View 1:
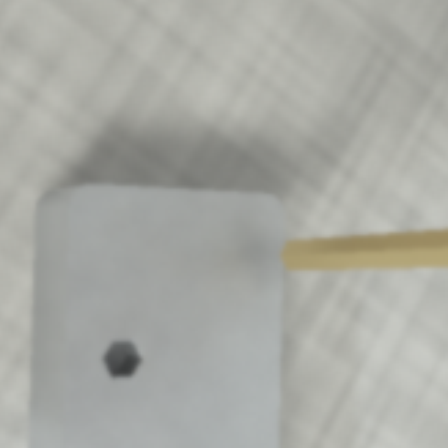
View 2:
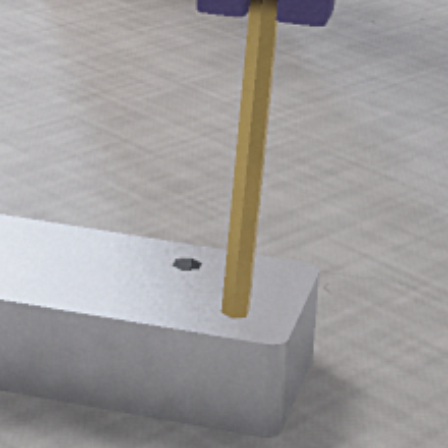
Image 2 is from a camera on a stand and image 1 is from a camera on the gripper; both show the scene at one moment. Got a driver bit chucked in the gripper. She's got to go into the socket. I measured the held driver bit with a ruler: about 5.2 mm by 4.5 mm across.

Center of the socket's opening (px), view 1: [123, 359]
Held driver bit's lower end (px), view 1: [293, 255]
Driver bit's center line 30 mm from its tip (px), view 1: [426, 249]
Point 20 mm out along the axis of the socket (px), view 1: [177, 377]
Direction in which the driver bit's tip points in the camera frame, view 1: [-0.48, 0.04, 0.88]
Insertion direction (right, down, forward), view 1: [-0.43, 0.00, 0.90]
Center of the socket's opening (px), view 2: [187, 264]
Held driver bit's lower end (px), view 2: [235, 312]
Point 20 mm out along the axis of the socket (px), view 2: [192, 166]
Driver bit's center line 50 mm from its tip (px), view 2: [260, 48]
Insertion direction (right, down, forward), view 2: [-0.06, 0.95, 0.30]
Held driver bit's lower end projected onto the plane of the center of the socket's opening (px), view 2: [233, 336]
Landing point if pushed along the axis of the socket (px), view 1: [278, 255]
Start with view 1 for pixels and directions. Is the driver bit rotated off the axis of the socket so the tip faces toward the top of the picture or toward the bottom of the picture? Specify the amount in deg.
Down, 3°
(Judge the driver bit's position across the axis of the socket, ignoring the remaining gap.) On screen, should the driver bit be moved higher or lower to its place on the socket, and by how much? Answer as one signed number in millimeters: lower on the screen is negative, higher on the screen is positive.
-18.5 mm
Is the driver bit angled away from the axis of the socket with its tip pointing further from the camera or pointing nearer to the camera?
Nearer
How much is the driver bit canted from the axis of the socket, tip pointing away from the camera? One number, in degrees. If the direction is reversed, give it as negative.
-3
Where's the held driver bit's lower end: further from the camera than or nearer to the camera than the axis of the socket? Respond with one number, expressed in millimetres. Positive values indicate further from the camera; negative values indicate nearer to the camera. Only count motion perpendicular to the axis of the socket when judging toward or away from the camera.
22.1
